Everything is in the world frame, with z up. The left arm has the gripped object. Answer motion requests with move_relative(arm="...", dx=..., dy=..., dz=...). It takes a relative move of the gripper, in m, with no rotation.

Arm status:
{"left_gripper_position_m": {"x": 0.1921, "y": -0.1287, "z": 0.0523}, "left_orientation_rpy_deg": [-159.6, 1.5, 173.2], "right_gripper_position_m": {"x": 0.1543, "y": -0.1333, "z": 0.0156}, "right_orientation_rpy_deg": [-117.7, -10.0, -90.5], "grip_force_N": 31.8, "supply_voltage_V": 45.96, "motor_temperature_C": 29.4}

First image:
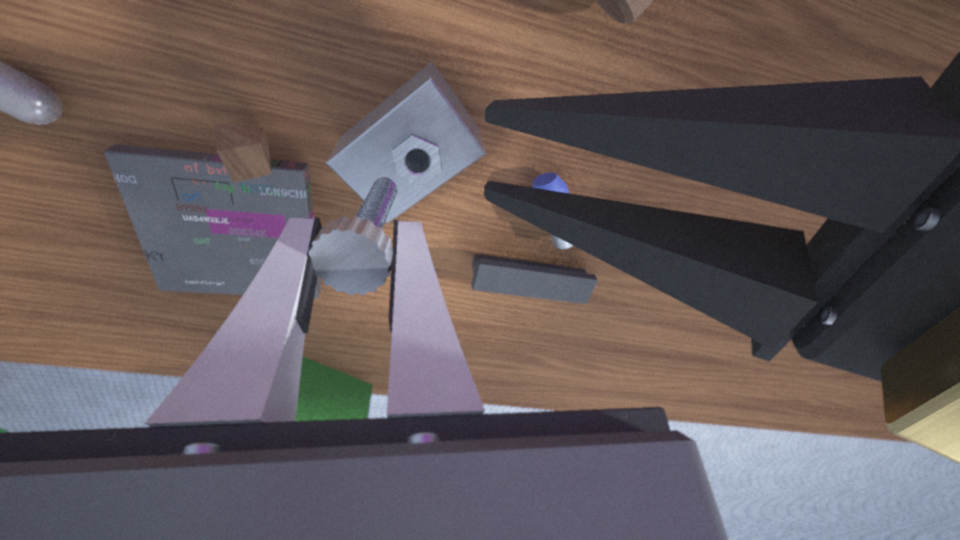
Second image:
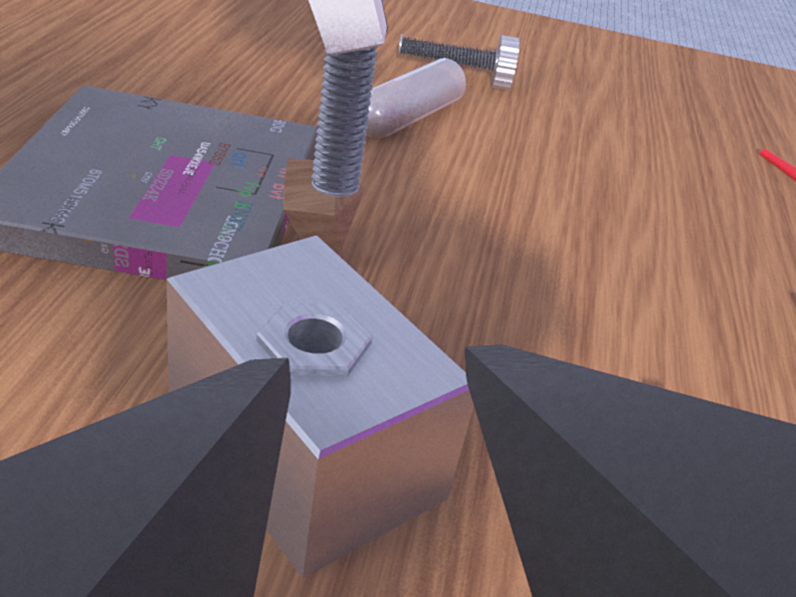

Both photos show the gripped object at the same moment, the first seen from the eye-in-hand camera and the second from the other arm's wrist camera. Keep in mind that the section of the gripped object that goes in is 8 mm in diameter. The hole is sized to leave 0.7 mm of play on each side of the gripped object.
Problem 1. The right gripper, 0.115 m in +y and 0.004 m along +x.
move_relative(arm="right", dx=0.0040, dy=0.1150, dz=0.0000)

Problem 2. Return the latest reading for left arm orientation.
[-159.6, 1.5, 173.2]
